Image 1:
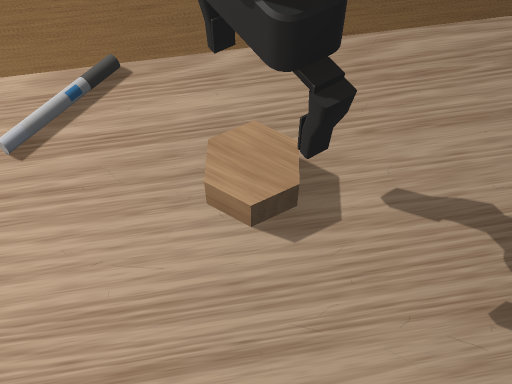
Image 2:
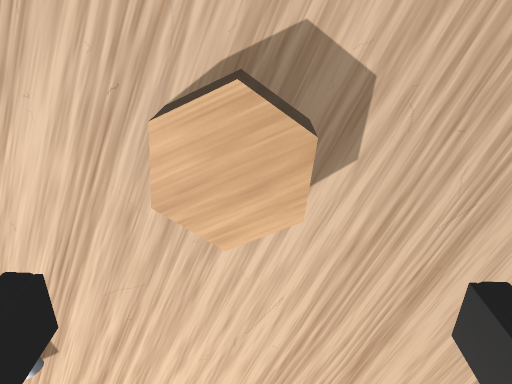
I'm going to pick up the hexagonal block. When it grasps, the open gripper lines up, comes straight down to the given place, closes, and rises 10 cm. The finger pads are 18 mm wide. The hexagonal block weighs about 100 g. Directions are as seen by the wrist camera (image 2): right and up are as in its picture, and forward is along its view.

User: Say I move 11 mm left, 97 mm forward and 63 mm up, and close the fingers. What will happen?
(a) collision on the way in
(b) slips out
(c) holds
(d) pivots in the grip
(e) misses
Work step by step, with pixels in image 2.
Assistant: Open fingertips: [132, 125] and [336, 129]
Their height above the table: 8 mm
Way in: clear.
The fingers overlap it by 24 mm from their tips.
Width at the pads: 78 mm
Once gripped, the pads press on it head-on.
Weight: about 100 g
Center of mass: [232, 162], 16 mm horizontally from the middle of where it's gripped
The pads can hold that.
Answer: c
